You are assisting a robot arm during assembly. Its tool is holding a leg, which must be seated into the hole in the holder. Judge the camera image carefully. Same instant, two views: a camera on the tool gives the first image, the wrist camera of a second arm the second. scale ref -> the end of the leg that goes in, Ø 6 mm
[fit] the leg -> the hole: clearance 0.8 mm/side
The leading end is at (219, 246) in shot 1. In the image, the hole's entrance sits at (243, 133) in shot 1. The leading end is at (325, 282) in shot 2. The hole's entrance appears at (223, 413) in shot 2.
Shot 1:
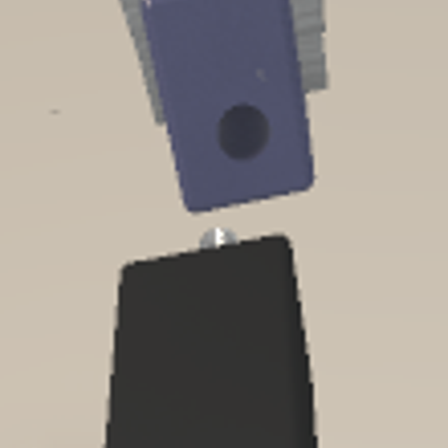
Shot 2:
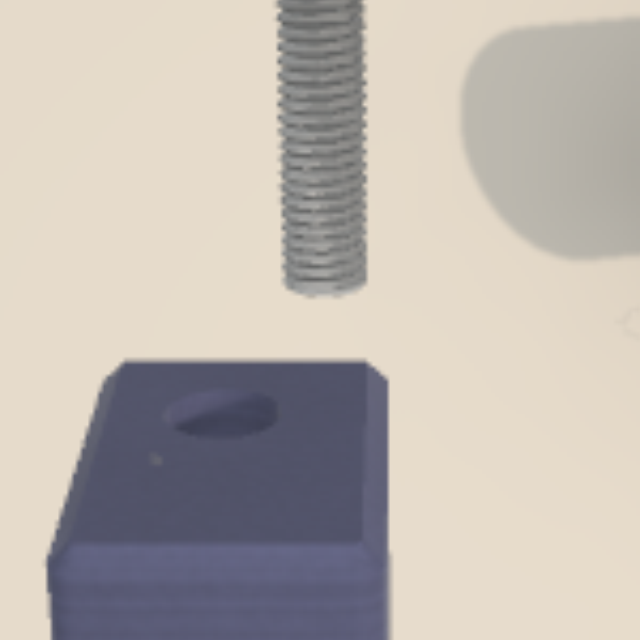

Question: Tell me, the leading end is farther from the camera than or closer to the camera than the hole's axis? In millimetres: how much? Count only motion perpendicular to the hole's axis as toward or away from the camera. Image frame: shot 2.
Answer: 12.7 mm farther
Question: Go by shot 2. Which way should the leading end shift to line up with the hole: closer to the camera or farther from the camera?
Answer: Closer
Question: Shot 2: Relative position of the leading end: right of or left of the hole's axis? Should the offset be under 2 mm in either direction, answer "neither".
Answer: Right
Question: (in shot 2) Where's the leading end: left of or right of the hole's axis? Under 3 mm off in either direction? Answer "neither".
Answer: Right
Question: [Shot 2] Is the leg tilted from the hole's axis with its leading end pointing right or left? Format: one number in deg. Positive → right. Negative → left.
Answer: 0.0
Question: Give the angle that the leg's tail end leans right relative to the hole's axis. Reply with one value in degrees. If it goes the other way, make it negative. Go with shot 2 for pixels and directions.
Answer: 0.0
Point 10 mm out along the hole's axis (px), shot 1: (244, 163)
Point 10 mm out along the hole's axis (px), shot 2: (217, 266)
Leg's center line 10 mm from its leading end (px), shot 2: (322, 142)
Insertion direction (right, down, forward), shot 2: [0.00, 0.91, 0.42]
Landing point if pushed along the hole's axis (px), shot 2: (325, 335)
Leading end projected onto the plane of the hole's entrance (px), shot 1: (219, 234)
